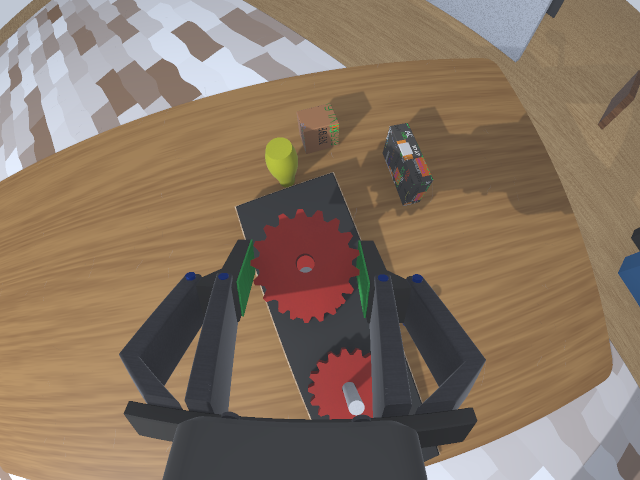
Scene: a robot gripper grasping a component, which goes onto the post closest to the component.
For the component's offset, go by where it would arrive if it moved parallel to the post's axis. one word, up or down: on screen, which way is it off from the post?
up
